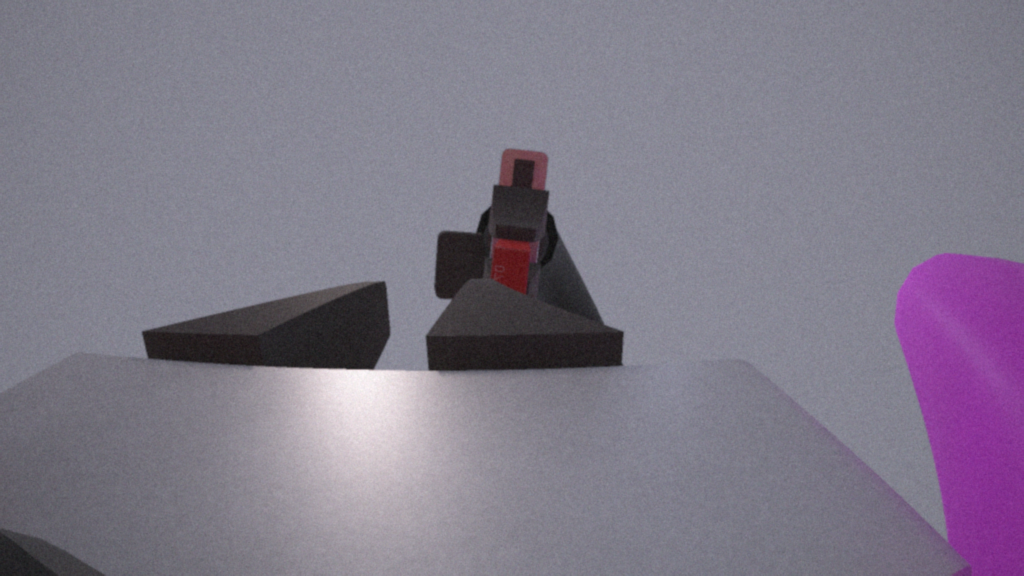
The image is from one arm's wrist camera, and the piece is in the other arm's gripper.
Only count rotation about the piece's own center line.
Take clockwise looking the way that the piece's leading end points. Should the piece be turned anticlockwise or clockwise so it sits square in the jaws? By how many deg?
0 deg
